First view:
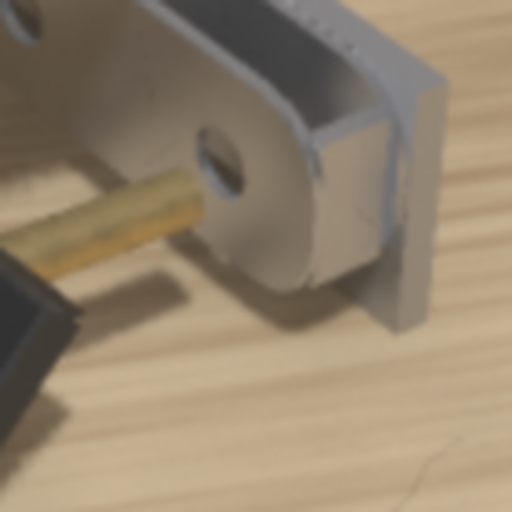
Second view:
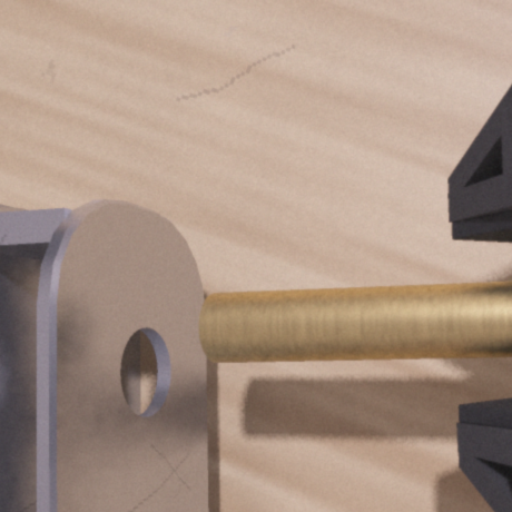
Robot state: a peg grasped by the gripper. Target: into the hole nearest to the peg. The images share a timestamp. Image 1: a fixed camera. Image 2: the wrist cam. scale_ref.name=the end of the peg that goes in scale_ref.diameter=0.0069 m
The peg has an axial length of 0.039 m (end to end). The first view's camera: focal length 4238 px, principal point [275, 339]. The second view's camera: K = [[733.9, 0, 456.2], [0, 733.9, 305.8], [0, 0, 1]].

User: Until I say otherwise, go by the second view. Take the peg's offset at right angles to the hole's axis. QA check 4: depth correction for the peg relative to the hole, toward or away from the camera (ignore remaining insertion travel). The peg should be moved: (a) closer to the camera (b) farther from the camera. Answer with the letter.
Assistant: b
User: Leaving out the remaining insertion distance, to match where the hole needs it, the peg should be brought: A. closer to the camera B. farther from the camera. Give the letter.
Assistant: B
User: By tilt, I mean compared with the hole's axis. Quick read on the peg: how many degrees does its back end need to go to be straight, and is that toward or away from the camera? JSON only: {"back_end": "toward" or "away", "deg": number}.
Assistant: {"back_end": "away", "deg": 2.2}
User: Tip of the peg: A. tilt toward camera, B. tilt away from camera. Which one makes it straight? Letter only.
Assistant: A
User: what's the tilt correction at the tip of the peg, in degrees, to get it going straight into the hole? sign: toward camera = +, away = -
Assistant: +2.2°
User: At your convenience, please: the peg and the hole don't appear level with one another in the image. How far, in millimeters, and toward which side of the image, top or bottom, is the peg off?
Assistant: Toward the top, 4.1 mm
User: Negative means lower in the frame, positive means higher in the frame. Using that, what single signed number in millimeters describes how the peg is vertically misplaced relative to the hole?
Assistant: +4.1 mm
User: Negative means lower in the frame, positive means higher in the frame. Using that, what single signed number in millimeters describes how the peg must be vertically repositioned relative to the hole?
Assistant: -4.1 mm
